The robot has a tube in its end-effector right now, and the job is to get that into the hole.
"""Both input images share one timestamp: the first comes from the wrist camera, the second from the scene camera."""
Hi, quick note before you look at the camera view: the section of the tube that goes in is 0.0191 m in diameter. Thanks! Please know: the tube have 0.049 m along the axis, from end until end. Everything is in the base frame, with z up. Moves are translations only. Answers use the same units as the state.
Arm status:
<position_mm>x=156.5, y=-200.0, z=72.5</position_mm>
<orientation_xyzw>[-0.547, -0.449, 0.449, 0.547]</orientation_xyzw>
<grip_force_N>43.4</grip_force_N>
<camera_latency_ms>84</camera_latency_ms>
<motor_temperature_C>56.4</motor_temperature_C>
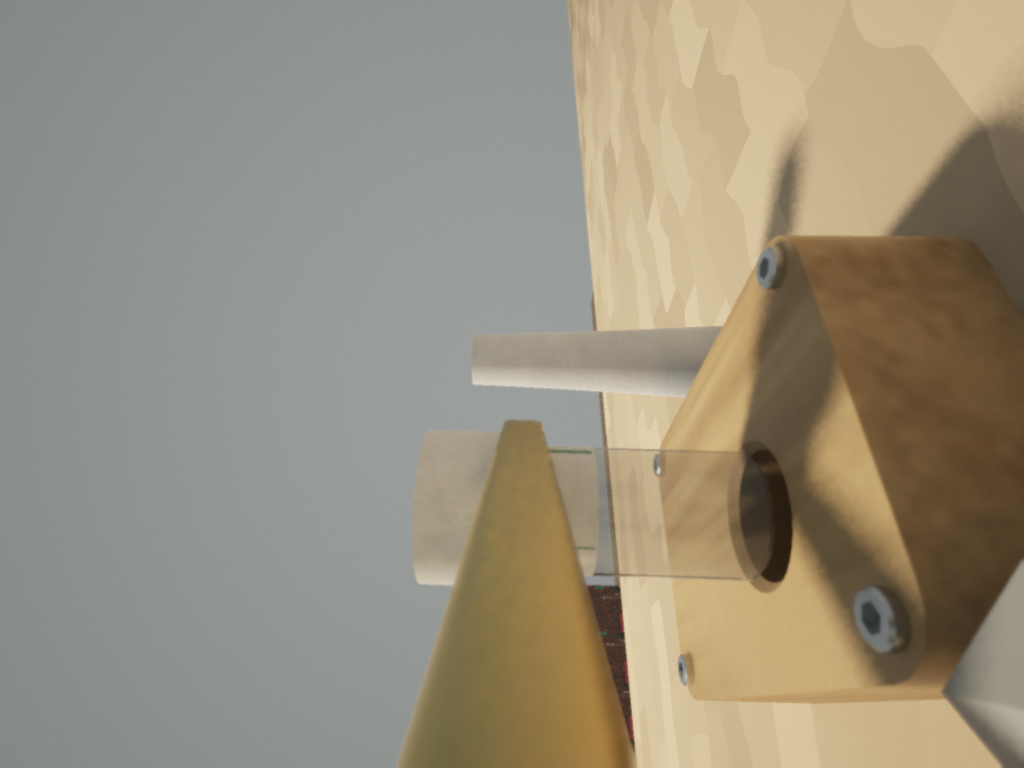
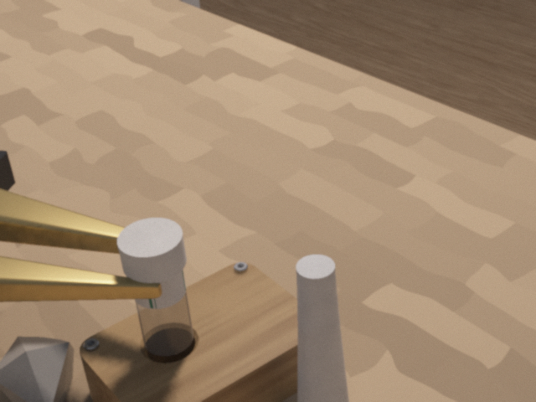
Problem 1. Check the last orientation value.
[-0.547, -0.449, 0.449, 0.547]

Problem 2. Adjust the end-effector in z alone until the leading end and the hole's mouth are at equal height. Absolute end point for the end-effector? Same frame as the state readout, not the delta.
x=156.5, y=-200.0, z=71.4

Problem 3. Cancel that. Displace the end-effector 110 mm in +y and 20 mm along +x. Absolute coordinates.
x=176.5, y=-90.0, z=72.5
